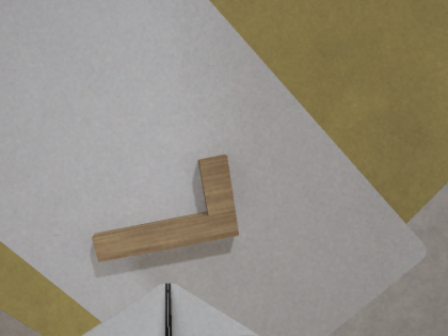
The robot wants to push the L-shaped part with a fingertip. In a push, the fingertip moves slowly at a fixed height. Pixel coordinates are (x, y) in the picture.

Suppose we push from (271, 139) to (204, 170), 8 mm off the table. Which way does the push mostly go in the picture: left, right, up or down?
left

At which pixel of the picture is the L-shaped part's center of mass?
(178, 221)

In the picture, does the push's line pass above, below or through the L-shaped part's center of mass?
Above it

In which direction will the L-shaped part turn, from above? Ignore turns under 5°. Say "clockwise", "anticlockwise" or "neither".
anticlockwise
